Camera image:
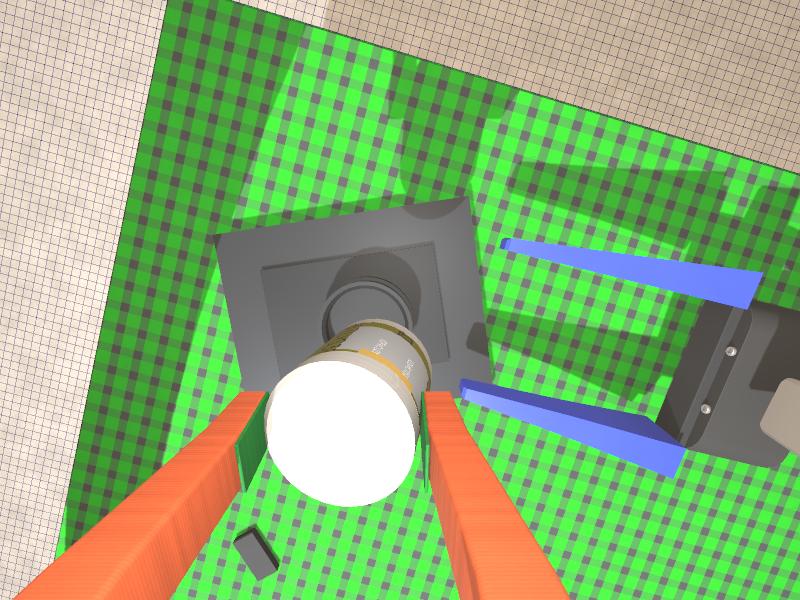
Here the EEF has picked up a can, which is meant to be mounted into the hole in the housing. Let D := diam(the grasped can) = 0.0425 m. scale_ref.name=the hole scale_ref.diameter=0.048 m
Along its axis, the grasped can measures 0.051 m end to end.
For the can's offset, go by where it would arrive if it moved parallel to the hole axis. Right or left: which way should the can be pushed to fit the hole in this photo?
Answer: It should be pushed to the left.
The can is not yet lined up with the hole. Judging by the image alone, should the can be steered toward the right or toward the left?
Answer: Toward the left
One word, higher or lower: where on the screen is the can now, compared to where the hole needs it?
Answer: lower
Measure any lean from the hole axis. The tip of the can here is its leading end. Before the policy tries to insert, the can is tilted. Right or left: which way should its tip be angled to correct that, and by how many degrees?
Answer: Left, 10 degrees
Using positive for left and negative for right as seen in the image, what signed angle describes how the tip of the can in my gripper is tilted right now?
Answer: -10°
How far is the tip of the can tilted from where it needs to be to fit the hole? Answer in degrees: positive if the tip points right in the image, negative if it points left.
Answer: +10°
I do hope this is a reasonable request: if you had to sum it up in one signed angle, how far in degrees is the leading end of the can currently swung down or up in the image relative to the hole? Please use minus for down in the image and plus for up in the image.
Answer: +4°
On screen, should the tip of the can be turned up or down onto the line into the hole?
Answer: down
